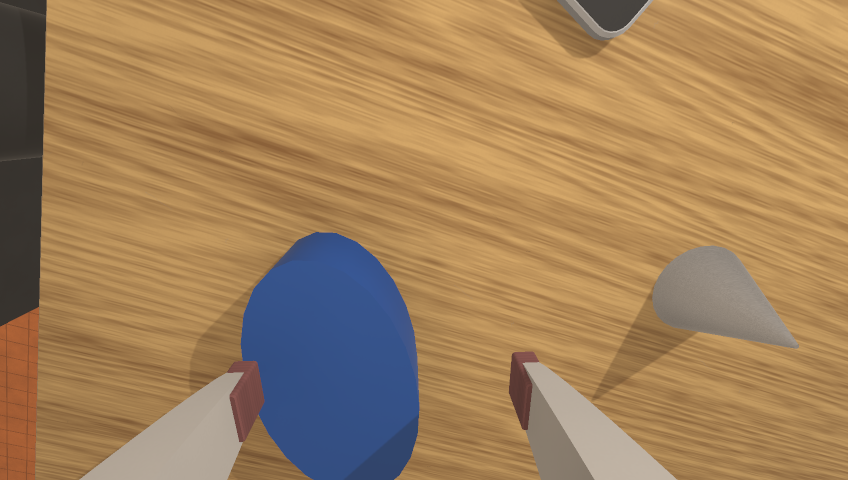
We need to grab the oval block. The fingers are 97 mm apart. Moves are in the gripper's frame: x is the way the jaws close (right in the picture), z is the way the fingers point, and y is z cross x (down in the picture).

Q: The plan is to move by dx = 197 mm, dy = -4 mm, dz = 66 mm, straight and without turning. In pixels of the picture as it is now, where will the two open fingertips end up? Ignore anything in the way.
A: (650, 285) and (810, 281)

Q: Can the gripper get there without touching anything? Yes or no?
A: No
